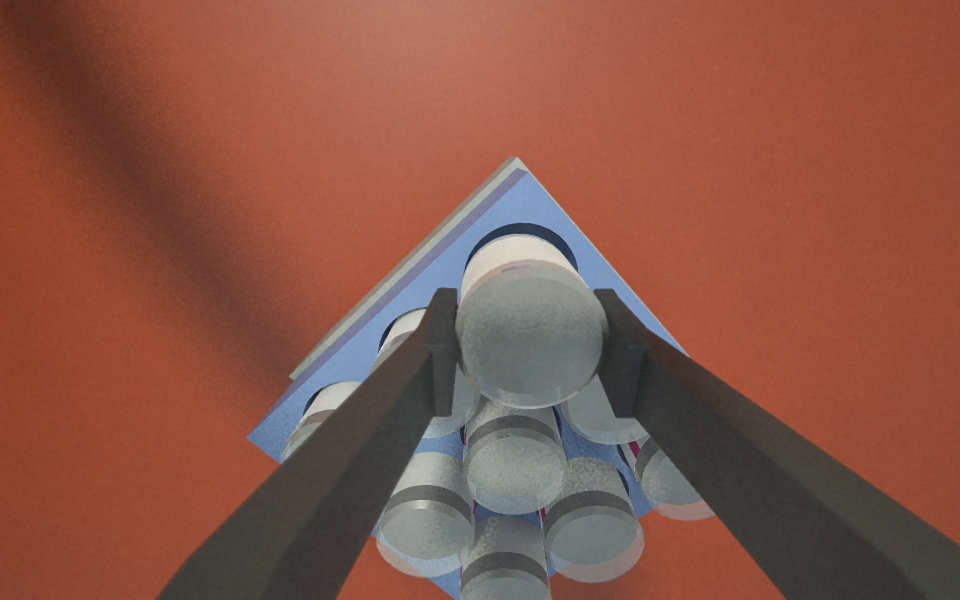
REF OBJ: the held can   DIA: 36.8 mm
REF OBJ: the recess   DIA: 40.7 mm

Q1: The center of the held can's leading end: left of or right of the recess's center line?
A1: left
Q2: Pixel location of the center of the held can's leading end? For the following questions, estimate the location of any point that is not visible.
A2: (517, 287)
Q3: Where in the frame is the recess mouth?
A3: (520, 280)
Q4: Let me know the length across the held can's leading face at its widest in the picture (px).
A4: 98 px
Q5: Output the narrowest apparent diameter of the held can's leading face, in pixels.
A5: 92 px
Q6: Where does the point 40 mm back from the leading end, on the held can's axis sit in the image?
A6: (528, 333)
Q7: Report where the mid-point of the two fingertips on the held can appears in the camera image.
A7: (523, 318)
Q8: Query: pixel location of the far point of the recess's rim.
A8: (534, 331)
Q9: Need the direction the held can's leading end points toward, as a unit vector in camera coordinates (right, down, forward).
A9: [0.01, -0.32, 0.95]
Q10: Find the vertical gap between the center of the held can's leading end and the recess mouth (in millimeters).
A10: 8.1 mm
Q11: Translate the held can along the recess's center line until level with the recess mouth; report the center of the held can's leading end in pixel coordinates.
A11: (515, 280)
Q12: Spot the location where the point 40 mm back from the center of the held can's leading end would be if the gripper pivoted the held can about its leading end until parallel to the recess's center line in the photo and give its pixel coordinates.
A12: (529, 334)
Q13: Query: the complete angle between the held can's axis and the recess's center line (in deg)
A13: 0°
